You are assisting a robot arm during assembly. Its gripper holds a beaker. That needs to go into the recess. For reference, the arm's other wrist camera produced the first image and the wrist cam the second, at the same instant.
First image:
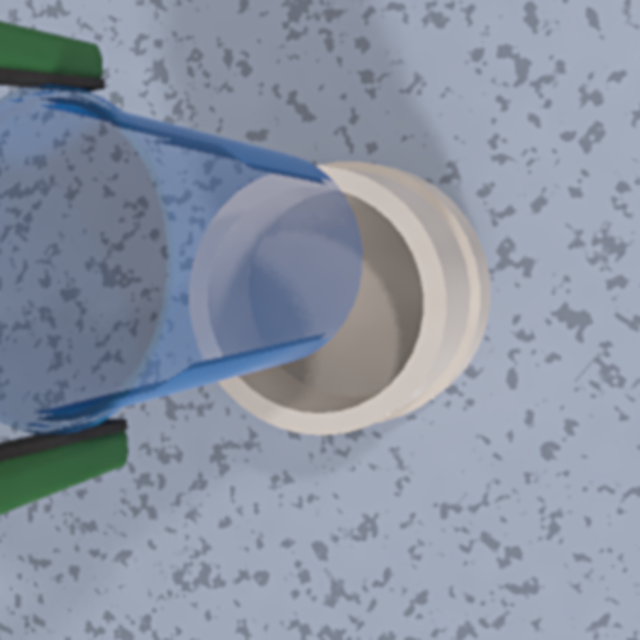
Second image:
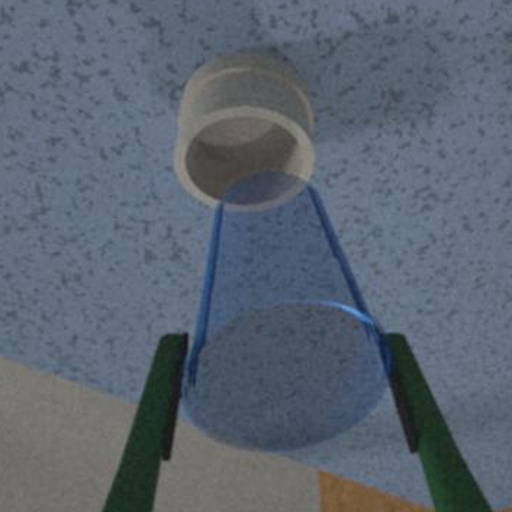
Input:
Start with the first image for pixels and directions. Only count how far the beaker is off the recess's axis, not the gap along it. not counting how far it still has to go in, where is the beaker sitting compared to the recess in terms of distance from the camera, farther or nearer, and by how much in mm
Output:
nearer, 2.3 mm
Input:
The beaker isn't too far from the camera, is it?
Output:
No, it isn't.
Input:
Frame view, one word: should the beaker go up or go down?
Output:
down
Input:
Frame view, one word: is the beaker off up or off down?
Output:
up
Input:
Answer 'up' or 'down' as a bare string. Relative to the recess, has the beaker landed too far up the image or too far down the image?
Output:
up
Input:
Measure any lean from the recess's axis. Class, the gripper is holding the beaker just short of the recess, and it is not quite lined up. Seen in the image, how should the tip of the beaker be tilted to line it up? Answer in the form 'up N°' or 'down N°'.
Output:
up 3°
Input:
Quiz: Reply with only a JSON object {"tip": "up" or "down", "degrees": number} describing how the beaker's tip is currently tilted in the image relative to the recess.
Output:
{"tip": "down", "degrees": 3}
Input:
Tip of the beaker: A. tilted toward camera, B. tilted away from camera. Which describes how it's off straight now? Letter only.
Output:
A
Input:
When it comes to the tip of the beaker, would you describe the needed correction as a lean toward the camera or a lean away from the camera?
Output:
Away
